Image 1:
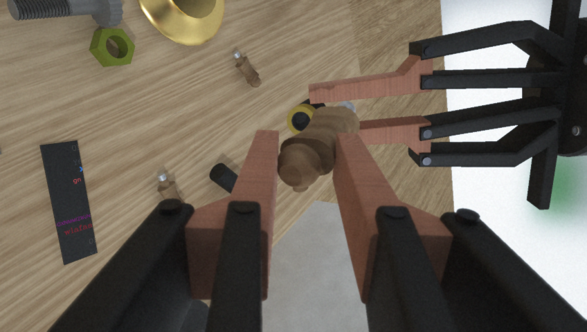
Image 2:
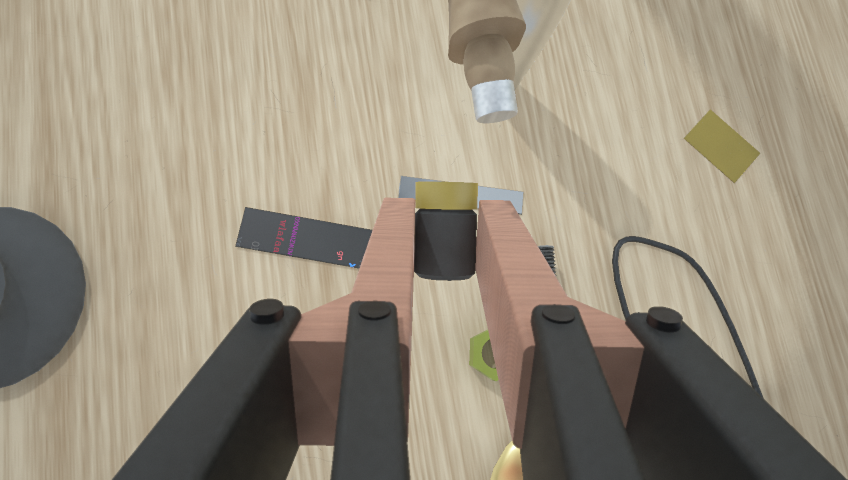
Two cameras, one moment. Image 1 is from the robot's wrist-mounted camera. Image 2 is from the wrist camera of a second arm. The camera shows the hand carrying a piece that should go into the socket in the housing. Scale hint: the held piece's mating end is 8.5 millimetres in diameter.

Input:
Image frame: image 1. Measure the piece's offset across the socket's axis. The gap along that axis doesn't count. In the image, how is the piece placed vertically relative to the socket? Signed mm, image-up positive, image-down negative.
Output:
+11 mm

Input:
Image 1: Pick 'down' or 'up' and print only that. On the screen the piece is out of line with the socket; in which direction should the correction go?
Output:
down

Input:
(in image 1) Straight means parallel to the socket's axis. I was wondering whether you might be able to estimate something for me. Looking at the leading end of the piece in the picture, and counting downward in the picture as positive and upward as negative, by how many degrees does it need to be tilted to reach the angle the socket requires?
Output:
+10°

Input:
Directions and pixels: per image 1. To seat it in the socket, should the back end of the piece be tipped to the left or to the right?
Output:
right

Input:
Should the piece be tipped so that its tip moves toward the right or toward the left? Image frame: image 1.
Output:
Its tip should move toward the left.
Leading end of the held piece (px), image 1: (346, 109)
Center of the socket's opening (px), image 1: (301, 121)
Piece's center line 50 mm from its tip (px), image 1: (300, 164)
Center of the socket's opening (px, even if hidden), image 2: (446, 182)
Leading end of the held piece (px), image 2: (496, 117)
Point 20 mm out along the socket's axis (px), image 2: (448, 102)
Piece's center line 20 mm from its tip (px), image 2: (482, 20)
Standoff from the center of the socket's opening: 1.2 cm
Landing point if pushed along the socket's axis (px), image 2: (494, 179)
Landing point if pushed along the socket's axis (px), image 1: (352, 103)

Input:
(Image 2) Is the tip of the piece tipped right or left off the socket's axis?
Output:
Right

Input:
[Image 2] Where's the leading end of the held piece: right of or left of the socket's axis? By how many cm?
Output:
Right, 1.1 cm

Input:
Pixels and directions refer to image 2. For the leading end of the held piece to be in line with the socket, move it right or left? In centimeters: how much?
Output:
Left, 1.1 cm
